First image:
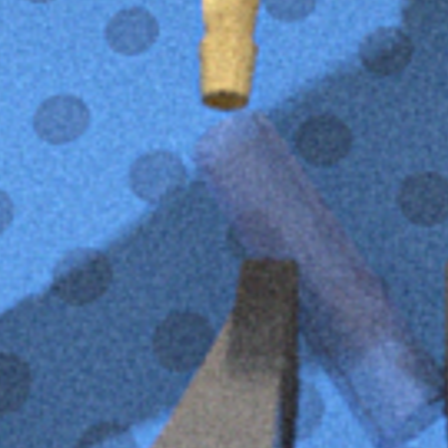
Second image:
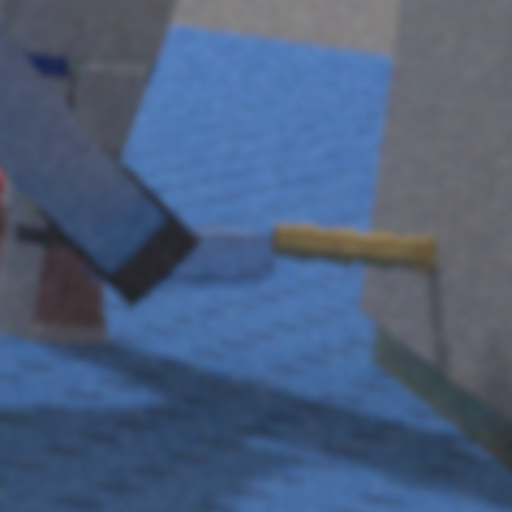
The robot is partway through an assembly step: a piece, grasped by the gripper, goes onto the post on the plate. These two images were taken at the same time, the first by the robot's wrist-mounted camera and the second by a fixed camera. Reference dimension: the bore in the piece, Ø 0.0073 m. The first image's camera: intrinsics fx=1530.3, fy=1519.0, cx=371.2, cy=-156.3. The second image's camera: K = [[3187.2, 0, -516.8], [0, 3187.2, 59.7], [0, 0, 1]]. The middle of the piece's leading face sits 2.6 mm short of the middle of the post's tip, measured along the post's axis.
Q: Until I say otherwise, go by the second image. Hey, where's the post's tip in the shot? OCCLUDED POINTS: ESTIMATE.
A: (274, 239)
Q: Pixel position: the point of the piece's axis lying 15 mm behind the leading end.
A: (195, 257)
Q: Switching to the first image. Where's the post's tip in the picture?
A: (224, 100)
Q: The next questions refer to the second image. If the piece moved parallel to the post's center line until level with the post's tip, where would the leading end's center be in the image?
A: (271, 260)
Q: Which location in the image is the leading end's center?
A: (257, 258)
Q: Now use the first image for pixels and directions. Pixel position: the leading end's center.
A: (227, 136)
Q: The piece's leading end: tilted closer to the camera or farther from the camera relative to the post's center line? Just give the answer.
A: farther
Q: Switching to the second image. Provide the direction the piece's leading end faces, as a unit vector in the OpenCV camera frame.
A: [0.84, 0.04, 0.54]
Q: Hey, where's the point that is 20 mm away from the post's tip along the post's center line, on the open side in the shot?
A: (160, 227)
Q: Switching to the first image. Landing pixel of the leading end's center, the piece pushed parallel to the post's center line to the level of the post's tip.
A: (228, 115)
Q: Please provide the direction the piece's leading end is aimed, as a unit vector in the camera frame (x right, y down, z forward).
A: [-0.55, -0.66, 0.51]
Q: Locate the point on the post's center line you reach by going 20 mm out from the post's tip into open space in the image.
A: (213, 276)
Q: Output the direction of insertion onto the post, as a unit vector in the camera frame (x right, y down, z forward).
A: [0.00, -0.81, 0.59]
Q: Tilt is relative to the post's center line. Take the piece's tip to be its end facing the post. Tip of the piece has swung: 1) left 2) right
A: 1
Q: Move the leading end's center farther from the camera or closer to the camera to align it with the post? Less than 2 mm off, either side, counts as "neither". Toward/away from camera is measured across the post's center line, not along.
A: closer
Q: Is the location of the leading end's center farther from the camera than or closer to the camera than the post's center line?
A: farther
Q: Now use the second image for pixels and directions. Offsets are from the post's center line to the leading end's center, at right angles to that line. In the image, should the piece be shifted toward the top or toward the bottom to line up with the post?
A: Toward the top
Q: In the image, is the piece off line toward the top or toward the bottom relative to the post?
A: Toward the bottom
